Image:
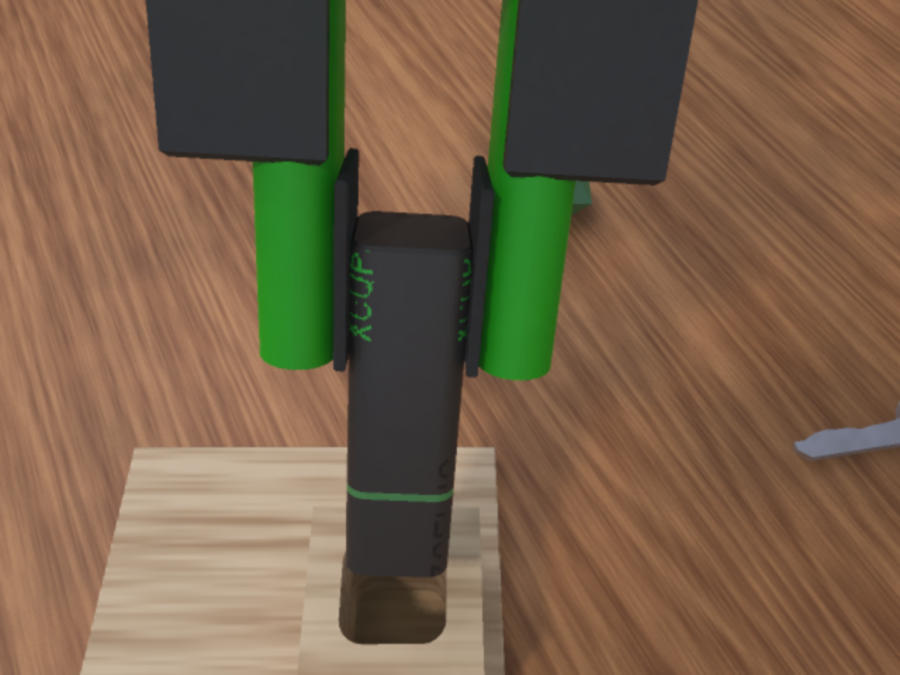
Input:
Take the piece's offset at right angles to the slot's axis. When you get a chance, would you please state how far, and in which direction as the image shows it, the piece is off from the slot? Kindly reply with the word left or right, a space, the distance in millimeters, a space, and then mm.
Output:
right 1.9 mm
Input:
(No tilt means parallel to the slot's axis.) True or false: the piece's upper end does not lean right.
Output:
false
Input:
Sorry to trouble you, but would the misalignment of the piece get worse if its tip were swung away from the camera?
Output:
No
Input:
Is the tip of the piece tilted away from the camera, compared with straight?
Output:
No
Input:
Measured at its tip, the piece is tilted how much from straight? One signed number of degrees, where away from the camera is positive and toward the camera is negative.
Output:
-29°
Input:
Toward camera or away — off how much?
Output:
3.5 mm away from the camera.
